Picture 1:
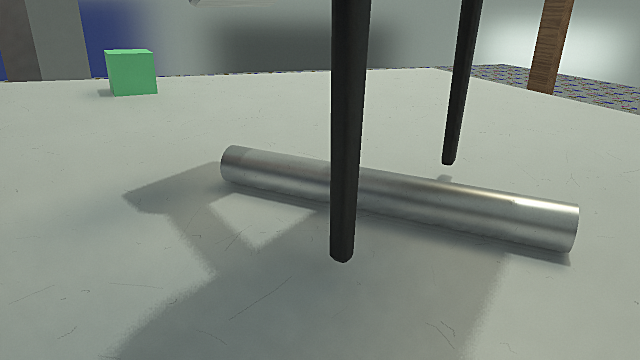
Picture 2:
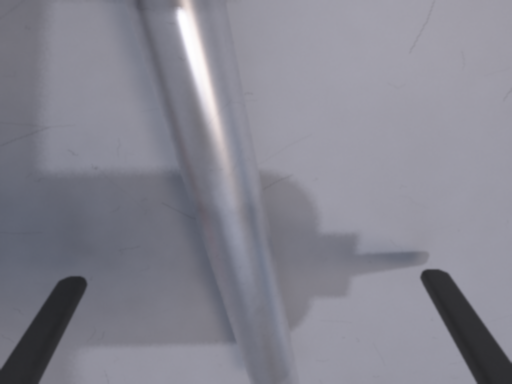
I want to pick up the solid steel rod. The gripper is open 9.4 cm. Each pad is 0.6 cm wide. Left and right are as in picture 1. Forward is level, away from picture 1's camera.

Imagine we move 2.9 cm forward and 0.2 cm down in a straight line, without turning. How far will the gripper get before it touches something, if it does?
All the way
